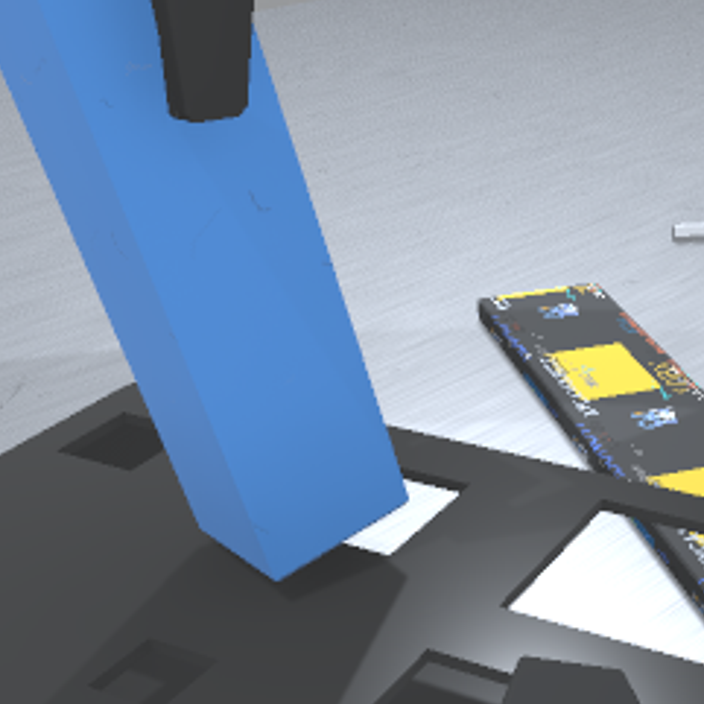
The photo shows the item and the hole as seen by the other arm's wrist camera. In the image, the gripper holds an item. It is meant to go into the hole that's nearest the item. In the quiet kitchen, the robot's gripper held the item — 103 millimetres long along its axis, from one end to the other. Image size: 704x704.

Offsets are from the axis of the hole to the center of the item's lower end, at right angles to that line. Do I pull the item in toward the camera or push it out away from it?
Push it out away from the camera, 13 mm.
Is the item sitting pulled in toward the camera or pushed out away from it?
Pulled in toward the camera, 13 mm.
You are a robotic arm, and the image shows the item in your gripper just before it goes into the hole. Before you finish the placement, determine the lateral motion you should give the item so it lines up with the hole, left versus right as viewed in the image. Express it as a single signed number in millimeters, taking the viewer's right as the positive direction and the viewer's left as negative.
+11 mm
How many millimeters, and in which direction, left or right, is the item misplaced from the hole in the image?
11 mm, left
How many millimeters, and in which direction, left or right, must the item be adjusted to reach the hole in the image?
11 mm, right
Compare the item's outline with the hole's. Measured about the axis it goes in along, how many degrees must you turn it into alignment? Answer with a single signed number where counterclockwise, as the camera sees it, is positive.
+23.0 degrees
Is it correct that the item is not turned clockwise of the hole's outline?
No
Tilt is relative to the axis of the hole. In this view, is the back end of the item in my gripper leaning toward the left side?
Yes
